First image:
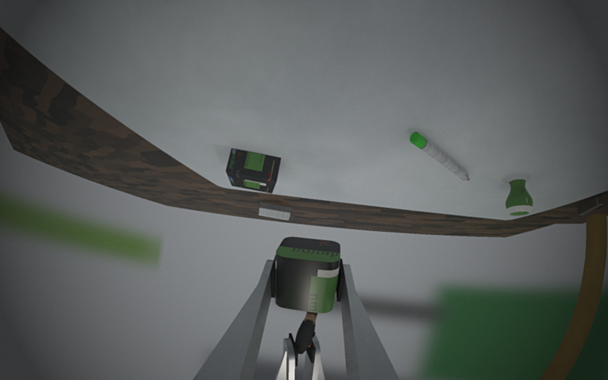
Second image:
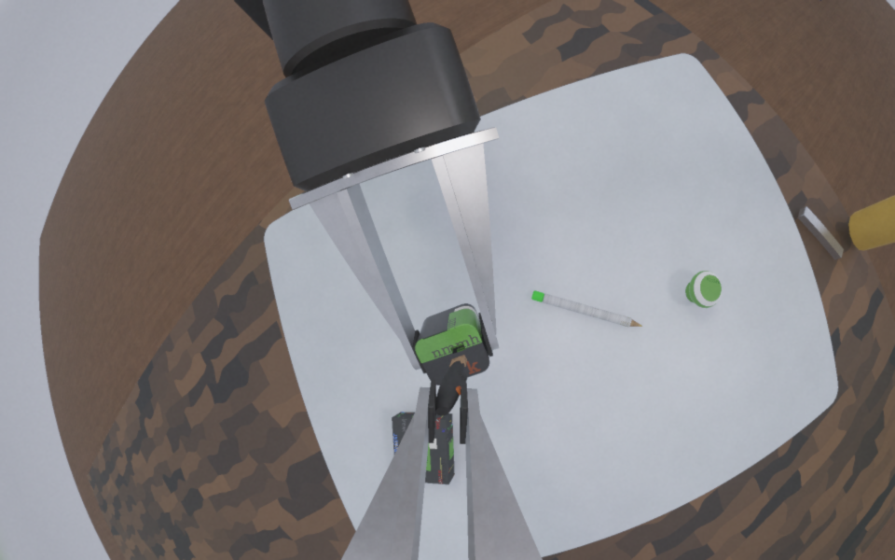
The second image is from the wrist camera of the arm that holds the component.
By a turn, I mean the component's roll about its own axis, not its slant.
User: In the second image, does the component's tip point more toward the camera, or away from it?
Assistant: away

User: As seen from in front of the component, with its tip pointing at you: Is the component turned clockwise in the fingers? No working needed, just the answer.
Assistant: yes

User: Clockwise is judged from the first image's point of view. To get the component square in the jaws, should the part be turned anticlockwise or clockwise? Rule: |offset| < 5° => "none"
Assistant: anticlockwise

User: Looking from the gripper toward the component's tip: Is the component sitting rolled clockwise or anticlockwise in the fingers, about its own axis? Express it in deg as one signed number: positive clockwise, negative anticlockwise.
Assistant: -30
